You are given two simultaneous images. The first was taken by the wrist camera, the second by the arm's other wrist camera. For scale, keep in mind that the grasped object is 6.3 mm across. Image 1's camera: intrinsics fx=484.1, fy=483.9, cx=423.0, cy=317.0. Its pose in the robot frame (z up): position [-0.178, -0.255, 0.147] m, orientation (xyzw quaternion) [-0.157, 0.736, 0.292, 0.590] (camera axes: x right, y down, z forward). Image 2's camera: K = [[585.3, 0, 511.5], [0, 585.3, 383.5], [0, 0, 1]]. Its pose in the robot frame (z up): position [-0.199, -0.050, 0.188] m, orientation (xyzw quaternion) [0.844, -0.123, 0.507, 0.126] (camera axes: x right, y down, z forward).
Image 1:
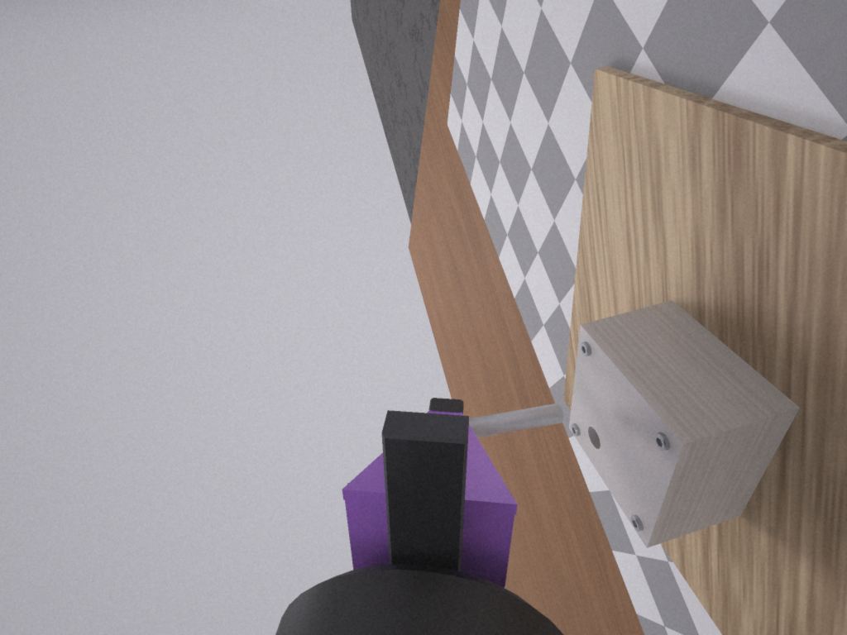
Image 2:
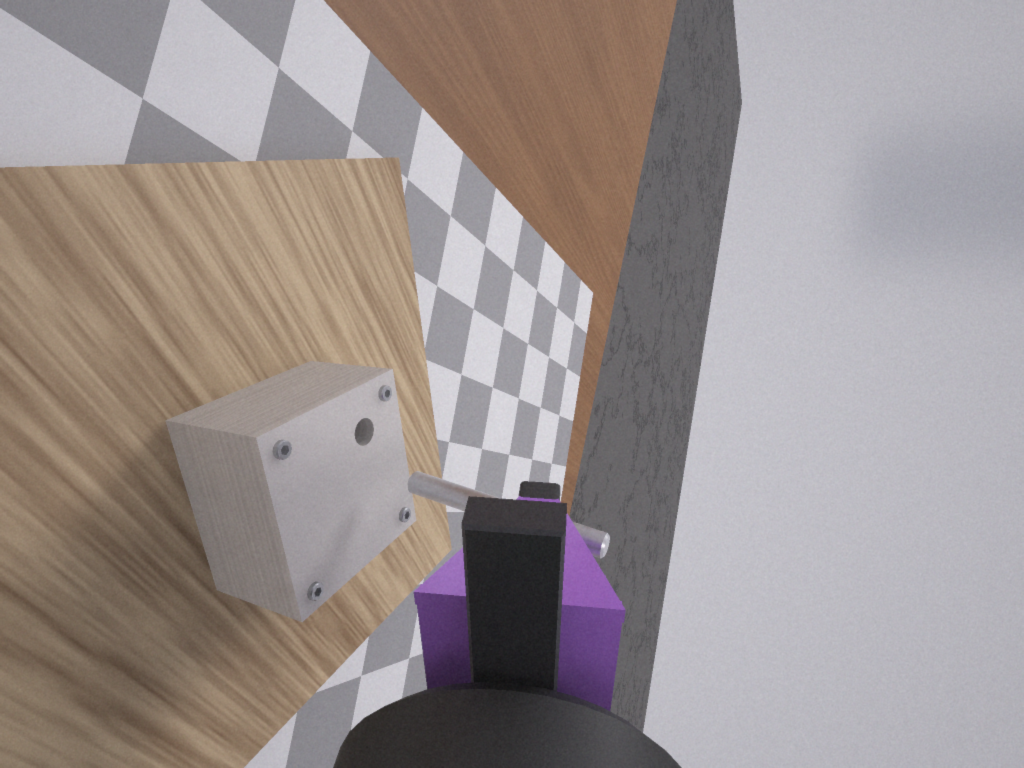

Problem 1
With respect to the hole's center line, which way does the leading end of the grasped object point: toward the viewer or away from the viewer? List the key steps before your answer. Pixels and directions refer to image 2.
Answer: If it were straight, the grasped object would be seen about 55° from end-on
It's seen about 61° from end-on
Its back end leans 61 - 55 = 6° away from the viewer, so its leading end points toward the viewer
Answer: Toward

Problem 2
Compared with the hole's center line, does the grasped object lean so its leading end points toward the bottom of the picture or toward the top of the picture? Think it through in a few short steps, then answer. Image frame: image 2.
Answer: Leading end at x=412, y=481
50 mm back along its center line: x=581, y=538
If it were straight, that would be at x=580, y=515
The difference has a component of 23.2 px toward the bottom of the picture
At about 4.2 px/mm, that's 23.2 / 4.2 = 5.5 mm
Its back end leans asin(5.5 / 50) = 6° that way, so its leading end points toward the top of the picture
Answer: Up

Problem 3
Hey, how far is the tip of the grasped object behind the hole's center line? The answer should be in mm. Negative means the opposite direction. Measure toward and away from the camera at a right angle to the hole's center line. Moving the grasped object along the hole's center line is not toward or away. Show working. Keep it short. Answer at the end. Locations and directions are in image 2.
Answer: Image 2: leading end at x=412, y=481, hole at x=364, y=431
Image 1: leading end at x=560, y=412, hole at x=594, y=437
Let g be the gap along the axis, d the offset away from image 2's camera, and s the offset downward in image 2
s ≈ 11.0 mm
In image 2 it looks 15.4 mm out along the axis: 0.76 g + 0.65 d - 0.03 s = 15.4
In image 1 it looks -10.3 mm across the axis (down is positive): -1.0 d = -10.3
Solving: g = 11.9 mm, d = 10.3 mm
Answer: 10.3

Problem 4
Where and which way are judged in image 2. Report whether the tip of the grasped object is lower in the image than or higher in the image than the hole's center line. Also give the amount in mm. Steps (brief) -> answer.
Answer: Leading end at x=412, y=481, hole at x=364, y=431
Gap along the axis ≈ 12.0 mm
Pushed straight in, it lands at x=379, y=474
Its miss has a component of 39.4 px toward the bottom of the picture
Scale that way ≈ 3.59 px/mm
Offset = 39.4 / 3.59 = 11.0 mm
Answer: Lower, 11.0 mm
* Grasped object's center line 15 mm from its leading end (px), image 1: x=517, y=420
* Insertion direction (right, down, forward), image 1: [0.96, -0.24, 0.13]
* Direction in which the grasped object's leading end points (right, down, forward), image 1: [0.97, -0.12, 0.20]
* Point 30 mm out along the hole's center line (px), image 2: x=456, y=446
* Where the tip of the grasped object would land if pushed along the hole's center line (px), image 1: x=594, y=402

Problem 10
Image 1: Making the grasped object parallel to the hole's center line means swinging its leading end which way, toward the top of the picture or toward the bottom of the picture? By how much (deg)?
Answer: Up, 5°
